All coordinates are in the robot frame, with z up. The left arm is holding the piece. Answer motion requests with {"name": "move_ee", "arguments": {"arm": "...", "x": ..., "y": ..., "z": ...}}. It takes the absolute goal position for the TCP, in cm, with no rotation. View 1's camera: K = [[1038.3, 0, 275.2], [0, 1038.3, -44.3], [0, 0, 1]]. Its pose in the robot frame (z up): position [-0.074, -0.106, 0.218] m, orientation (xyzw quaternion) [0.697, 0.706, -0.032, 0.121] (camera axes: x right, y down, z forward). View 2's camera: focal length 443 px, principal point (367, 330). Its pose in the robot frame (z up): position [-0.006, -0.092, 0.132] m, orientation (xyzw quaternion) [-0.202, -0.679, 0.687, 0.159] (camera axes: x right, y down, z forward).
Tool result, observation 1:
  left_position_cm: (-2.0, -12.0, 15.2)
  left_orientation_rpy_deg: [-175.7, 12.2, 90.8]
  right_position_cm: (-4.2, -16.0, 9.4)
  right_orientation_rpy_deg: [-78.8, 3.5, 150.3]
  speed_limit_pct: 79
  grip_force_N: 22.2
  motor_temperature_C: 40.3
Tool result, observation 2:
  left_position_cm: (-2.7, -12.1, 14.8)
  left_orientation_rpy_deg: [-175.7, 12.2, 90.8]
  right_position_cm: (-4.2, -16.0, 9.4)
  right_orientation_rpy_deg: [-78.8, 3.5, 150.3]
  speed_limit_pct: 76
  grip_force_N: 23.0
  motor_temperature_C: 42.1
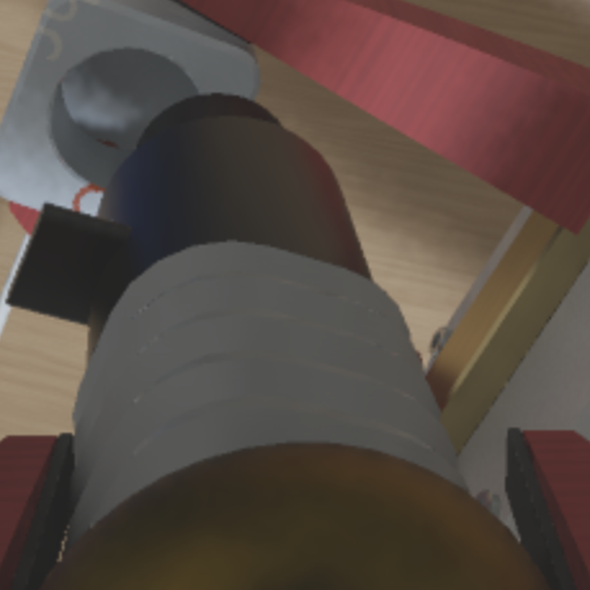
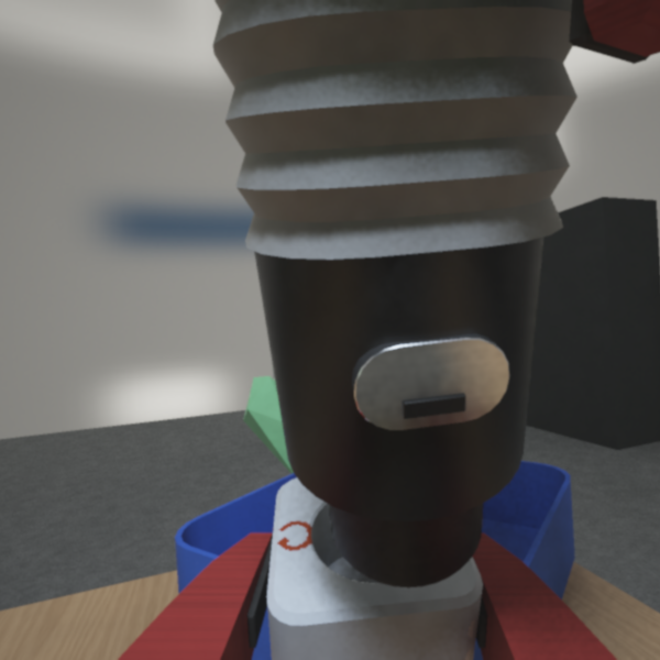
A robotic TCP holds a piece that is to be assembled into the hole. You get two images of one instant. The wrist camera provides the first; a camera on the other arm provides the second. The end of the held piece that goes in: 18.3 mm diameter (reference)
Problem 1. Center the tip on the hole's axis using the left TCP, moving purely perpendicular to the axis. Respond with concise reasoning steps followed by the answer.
Now at (-2.7, -12.1, 14.8)
Move by (-0.1, -0.9, 0.3)
x: -2.7 - 0.1 = -2.8
y: -12.1 - 0.9 = -13.0
z: 14.8 + 0.3 = 15.1
Final answer: {"name": "move_ee", "arguments": {"arm": "left", "x": -2.8, "y": -13.0, "z": 15.1}}
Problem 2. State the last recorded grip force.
23.0 N
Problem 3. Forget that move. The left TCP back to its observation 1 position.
{"name": "move_ee", "arguments": {"arm": "left", "x": -2.0, "y": -12.0, "z": 15.2}}
